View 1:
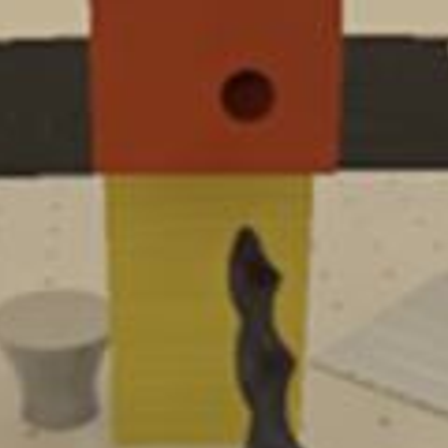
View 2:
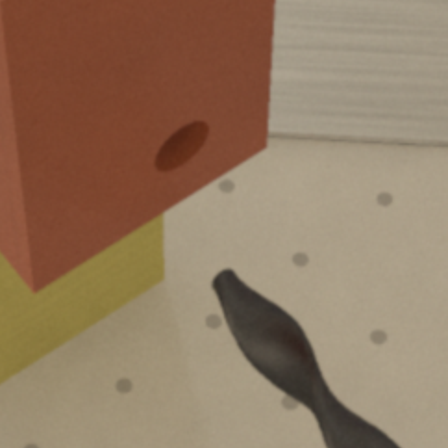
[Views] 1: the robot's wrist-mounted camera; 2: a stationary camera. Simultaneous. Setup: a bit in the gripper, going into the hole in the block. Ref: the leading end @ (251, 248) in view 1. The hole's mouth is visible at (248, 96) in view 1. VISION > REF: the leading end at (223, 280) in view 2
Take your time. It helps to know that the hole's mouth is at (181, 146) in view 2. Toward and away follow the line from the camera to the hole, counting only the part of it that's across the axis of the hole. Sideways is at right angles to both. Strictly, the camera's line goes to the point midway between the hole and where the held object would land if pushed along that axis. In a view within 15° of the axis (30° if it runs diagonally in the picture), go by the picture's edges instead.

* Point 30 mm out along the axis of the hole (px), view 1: (261, 144)
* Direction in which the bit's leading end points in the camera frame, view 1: [0.01, -0.60, 0.80]
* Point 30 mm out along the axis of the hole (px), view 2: (303, 279)
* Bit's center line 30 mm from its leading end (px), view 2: (338, 423)
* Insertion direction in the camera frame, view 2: [-0.54, -0.65, 0.54]
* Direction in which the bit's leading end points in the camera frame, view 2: [-0.55, -0.71, 0.44]
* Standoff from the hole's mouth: 11 mm
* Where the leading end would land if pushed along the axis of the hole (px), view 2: (183, 235)
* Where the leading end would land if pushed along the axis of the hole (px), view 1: (247, 226)
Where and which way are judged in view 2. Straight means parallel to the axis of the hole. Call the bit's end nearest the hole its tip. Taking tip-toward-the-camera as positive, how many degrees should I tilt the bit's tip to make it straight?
-6 degrees
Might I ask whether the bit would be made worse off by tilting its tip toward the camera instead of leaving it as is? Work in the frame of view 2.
Yes
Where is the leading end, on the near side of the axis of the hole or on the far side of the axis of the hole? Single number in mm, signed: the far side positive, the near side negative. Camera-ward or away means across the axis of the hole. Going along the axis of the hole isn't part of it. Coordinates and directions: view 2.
25
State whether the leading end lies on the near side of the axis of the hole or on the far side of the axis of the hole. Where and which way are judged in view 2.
Far side
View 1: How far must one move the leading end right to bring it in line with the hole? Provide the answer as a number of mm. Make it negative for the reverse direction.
6
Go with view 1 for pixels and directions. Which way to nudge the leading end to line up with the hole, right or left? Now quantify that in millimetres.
Right, 6 mm
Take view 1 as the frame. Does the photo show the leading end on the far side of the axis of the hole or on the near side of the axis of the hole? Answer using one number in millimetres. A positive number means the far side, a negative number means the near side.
26
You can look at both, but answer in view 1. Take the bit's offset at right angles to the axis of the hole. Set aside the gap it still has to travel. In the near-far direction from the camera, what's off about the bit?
It's too far from the camera.
